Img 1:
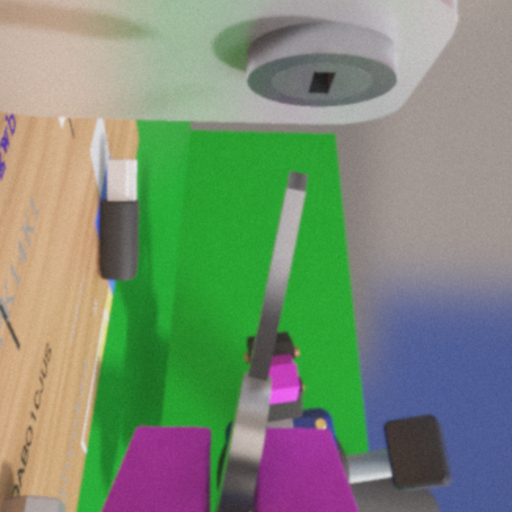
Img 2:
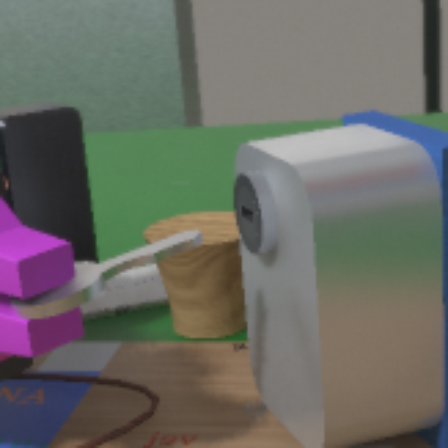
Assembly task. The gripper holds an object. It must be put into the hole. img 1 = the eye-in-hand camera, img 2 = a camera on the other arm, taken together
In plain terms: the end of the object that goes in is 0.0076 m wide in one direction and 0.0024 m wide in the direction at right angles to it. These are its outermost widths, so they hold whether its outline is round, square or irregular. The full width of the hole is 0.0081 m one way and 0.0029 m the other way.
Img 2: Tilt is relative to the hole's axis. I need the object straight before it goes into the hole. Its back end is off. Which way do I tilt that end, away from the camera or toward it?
Toward the camera.
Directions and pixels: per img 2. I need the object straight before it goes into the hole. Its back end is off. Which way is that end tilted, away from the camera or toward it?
Away from the camera.
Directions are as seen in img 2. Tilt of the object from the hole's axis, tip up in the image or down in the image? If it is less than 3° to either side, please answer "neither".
up
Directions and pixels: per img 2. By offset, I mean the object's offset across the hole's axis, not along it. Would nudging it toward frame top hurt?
No
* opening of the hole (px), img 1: x=321, y=82
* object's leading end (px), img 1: x=298, y=174
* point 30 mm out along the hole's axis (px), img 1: x=321, y=305
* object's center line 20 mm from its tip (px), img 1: x=267, y=324
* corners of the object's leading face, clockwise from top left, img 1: x=290, y=170, x=307, y=174, x=306, y=178, x=288, y=174
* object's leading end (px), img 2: x=200, y=235
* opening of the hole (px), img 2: x=247, y=214
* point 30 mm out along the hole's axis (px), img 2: x=131, y=235
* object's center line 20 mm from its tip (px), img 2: x=125, y=263
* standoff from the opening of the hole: 12.8 mm
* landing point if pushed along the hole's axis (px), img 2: x=249, y=226
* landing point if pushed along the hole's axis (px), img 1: x=298, y=83
